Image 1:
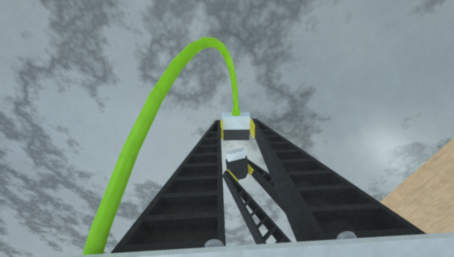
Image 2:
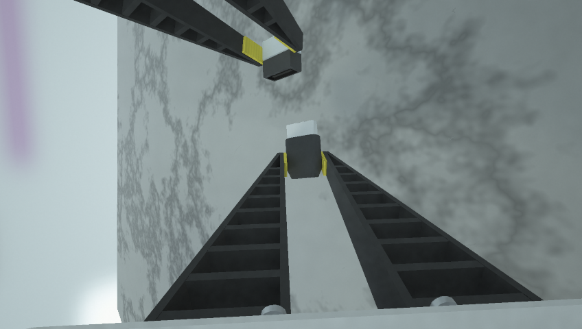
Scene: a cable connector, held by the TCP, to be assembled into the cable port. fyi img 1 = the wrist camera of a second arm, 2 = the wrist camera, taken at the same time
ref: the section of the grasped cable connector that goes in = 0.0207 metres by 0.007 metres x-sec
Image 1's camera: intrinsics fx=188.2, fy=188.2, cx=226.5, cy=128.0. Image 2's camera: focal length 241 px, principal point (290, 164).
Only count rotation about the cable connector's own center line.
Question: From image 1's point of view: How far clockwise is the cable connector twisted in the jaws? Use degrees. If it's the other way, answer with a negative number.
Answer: 29.4
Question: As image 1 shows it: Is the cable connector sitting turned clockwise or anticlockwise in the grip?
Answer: Clockwise
